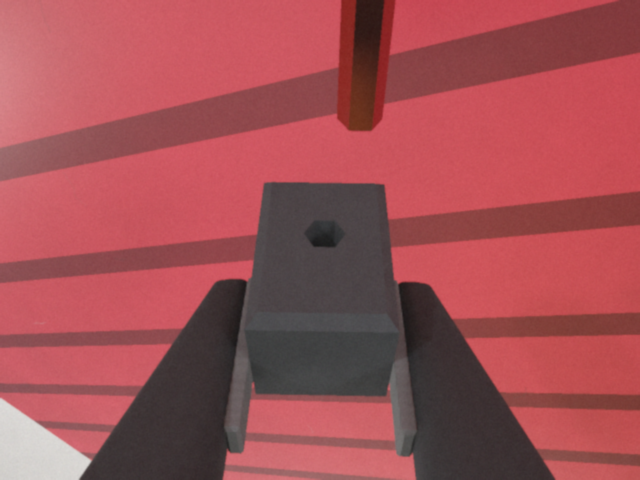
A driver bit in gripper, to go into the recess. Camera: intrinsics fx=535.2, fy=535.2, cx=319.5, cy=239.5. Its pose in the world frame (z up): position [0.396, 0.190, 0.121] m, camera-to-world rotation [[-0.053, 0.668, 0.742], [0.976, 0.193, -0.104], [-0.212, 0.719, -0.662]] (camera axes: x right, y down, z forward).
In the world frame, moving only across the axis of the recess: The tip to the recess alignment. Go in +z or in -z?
+z
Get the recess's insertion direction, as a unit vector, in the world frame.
[1.00, 0.05, 0.00]
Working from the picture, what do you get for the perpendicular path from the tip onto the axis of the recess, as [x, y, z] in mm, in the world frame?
[0.2, -3.9, 1.7]
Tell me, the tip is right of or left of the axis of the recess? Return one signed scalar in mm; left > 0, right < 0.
-4
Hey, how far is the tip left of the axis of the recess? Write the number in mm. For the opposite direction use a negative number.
-4
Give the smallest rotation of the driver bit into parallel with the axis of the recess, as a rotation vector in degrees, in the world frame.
[0, 0, 0]
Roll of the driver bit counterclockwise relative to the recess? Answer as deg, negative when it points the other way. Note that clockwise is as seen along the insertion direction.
0
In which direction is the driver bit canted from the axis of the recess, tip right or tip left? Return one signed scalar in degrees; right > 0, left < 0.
0
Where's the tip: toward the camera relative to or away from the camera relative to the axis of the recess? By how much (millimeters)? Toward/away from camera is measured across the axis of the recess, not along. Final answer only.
away, 1 mm
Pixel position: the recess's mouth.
(324, 233)
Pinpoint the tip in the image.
(359, 121)
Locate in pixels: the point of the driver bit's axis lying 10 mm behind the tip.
(364, 48)
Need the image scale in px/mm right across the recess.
6.4
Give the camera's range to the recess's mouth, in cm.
8.3 cm
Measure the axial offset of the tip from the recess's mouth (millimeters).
20 mm
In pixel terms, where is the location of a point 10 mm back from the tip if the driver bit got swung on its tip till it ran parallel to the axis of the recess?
(364, 47)
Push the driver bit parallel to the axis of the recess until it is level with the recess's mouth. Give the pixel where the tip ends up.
(351, 229)
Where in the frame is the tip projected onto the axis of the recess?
(326, 124)
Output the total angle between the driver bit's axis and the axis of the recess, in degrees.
0°
